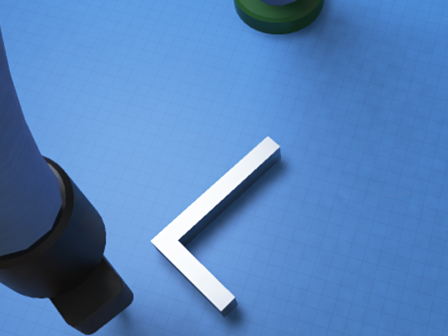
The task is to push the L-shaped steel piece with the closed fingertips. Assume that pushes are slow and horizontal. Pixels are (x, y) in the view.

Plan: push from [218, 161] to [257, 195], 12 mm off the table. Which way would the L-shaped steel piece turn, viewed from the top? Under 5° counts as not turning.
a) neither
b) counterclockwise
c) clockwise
c
